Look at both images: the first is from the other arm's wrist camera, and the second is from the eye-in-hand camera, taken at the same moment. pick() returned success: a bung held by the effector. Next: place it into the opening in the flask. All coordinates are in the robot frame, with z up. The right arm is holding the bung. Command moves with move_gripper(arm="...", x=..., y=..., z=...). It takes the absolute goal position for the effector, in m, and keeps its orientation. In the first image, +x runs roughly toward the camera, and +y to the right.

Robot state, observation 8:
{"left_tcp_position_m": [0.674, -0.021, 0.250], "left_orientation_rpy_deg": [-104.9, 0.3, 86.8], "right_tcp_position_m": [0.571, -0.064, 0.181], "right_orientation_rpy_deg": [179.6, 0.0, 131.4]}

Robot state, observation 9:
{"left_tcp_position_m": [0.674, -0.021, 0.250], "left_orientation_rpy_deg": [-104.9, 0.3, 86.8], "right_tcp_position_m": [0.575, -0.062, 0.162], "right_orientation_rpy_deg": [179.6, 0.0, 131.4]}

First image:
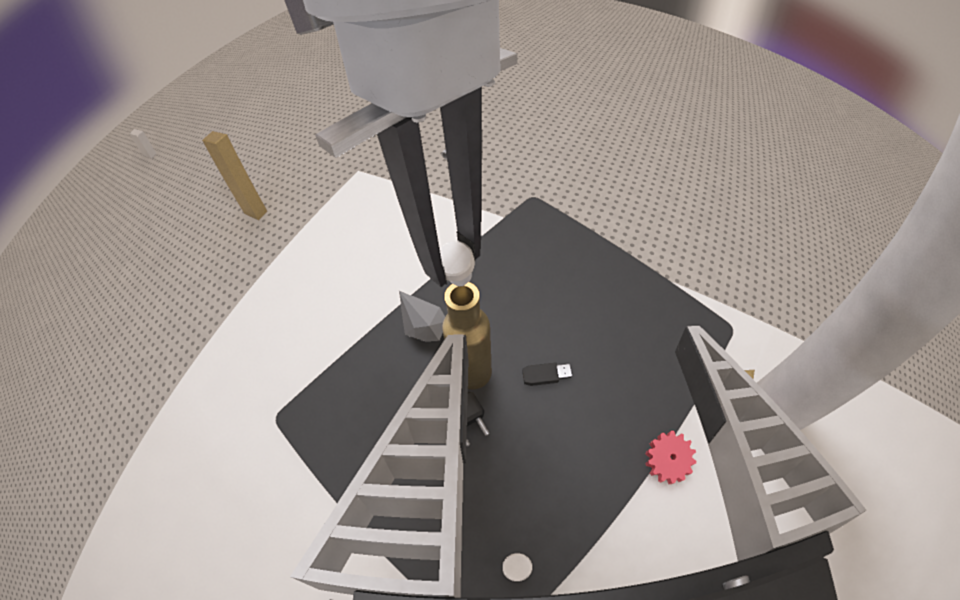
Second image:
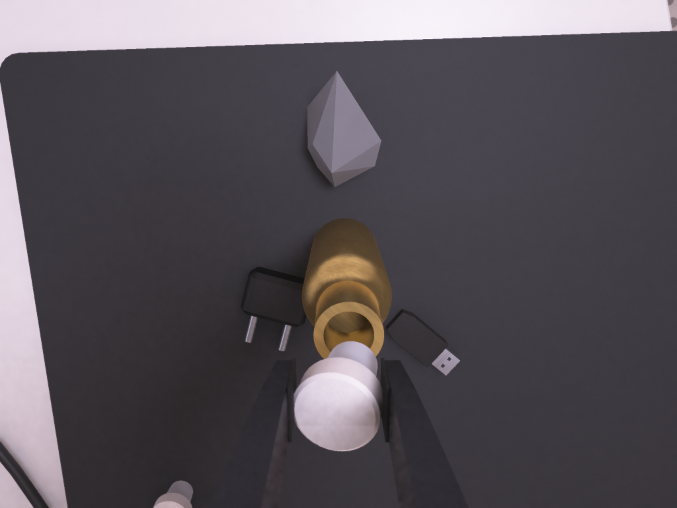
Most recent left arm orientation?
[-104.9, 0.3, 86.8]
